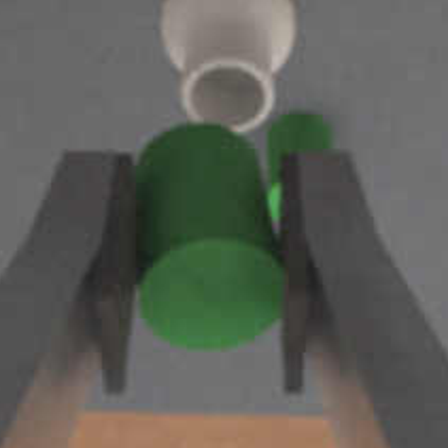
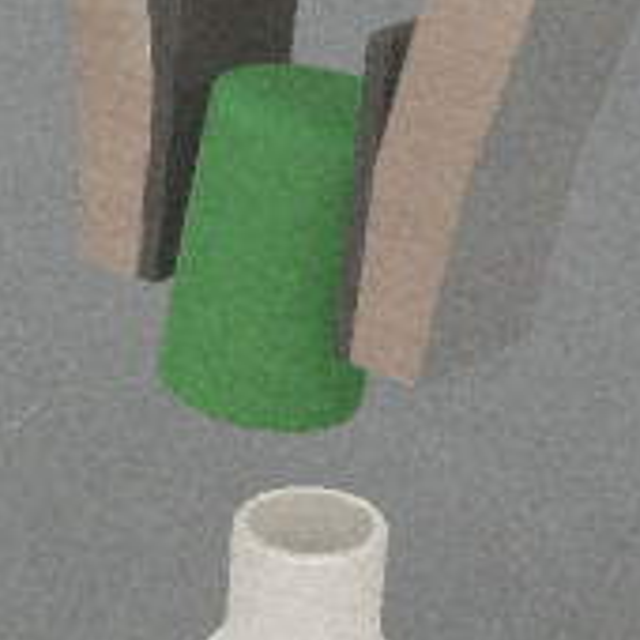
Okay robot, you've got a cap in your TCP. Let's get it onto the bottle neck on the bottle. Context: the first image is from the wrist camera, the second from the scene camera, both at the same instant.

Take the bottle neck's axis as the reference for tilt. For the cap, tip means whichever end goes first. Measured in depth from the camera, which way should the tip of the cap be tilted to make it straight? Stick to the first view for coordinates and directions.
Toward the camera

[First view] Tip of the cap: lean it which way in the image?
Right

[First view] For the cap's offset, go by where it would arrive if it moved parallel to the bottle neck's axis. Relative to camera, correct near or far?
Near

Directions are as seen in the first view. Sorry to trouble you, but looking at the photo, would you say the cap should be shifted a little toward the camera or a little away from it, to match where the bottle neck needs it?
toward

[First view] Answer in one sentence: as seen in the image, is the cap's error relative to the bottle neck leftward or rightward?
Its error is leftward.

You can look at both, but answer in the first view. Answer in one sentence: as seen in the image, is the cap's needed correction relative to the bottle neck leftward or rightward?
Its needed correction is rightward.

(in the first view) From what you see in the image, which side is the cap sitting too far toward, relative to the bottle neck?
The left
